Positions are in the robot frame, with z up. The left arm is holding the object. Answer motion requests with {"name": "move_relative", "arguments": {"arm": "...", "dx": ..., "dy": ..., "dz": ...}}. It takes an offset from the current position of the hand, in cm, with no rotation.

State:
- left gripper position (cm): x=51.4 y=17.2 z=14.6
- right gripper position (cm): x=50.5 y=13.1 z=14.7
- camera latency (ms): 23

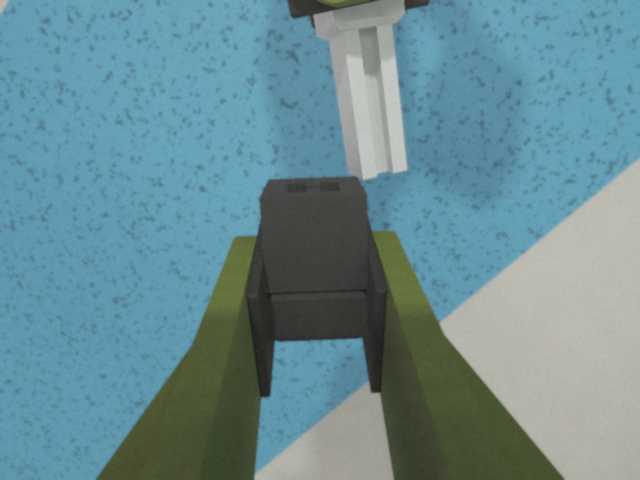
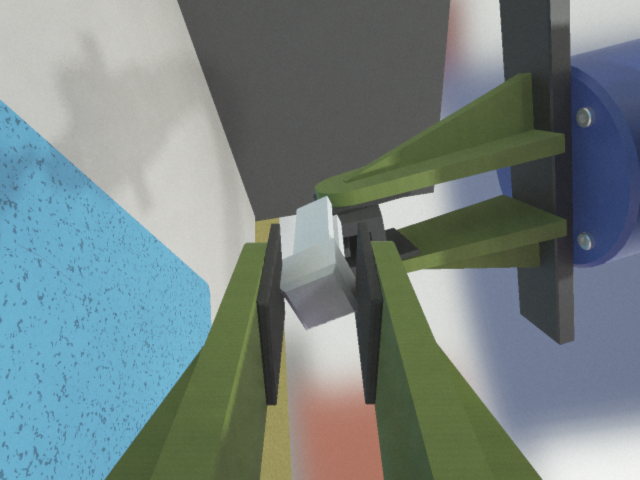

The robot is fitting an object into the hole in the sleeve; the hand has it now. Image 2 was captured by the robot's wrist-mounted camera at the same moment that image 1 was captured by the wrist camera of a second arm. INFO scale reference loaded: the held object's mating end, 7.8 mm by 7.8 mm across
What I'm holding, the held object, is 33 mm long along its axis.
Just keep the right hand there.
{"name": "move_relative", "arguments": {"arm": "right", "dx": 0.0, "dy": 0.0, "dz": 0.0}}
